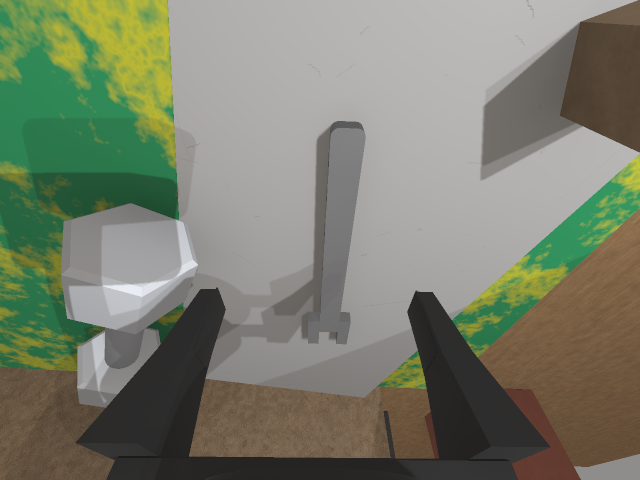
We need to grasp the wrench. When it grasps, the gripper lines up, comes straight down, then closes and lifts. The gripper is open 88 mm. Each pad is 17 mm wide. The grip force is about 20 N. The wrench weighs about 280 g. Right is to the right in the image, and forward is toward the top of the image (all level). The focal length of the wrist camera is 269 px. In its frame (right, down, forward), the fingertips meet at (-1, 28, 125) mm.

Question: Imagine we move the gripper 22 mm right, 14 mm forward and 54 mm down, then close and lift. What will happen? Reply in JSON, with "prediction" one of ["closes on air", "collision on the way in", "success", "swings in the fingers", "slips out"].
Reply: {"prediction": "success"}
